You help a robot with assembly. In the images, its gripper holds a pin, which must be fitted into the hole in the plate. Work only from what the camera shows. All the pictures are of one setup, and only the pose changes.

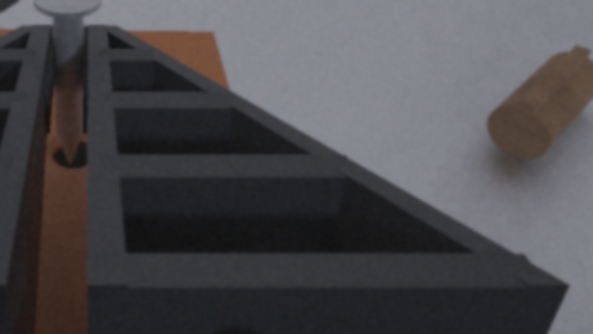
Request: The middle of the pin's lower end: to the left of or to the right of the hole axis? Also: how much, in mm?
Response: left, 0.6 mm
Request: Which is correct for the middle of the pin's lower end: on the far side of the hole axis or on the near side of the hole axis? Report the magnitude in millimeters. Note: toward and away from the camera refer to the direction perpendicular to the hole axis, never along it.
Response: near side, 4.2 mm

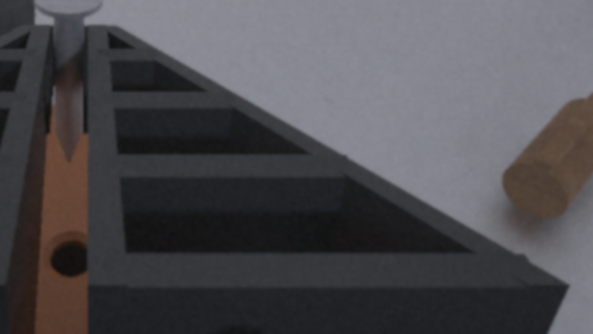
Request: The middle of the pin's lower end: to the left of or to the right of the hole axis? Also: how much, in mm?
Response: right, 0.5 mm
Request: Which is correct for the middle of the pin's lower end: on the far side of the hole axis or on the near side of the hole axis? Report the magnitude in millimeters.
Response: far side, 6.5 mm

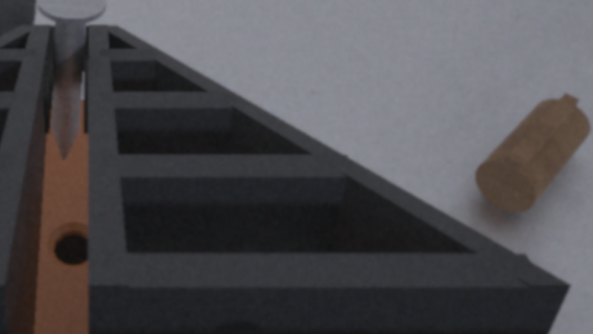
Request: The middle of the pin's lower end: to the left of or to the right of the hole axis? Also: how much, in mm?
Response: left, 1.4 mm
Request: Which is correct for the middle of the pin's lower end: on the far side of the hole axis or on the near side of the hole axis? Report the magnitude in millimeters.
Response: far side, 1.5 mm

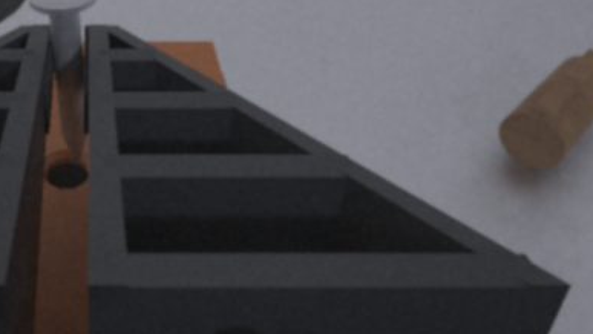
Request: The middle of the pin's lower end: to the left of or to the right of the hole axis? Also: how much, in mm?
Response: right, 1.9 mm
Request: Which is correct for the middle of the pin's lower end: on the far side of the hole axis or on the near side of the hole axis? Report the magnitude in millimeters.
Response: 0.0 mm

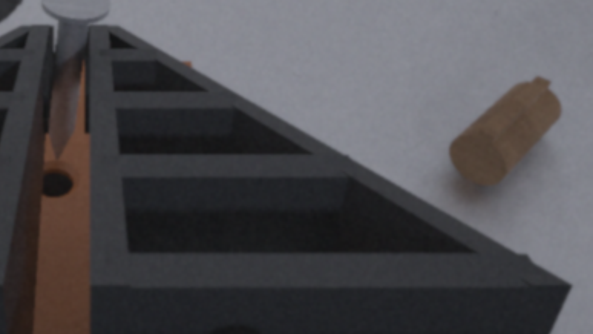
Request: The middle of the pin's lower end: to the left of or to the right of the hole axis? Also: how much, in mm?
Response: right, 0.5 mm
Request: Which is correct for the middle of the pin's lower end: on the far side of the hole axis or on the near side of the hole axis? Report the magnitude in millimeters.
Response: near side, 7.2 mm

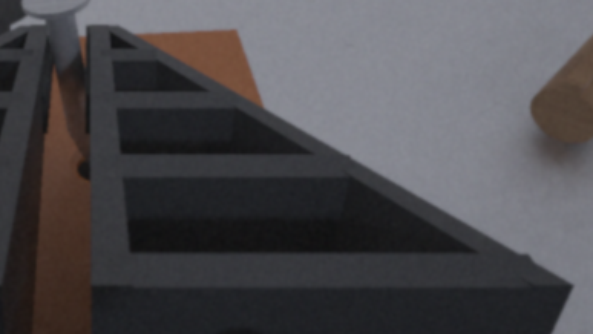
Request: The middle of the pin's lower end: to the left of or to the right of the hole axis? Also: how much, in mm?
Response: left, 1.7 mm
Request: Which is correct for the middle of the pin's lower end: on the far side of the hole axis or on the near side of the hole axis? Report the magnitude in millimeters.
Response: far side, 0.2 mm

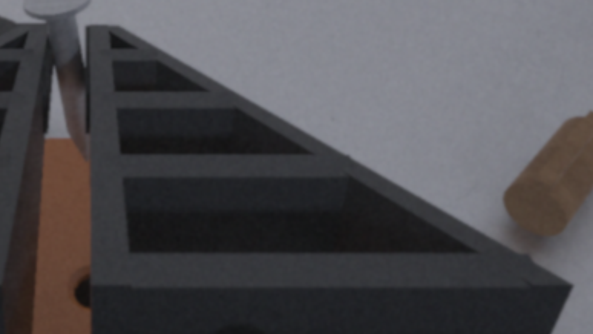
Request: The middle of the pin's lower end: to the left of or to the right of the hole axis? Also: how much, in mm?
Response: right, 0.3 mm
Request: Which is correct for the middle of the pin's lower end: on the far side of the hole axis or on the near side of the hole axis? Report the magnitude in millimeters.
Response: far side, 3.8 mm

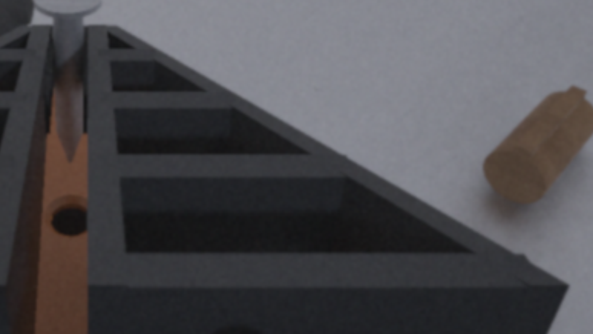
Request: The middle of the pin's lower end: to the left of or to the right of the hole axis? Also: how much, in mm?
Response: 0.0 mm
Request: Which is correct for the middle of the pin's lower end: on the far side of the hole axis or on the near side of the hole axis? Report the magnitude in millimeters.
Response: 0.0 mm
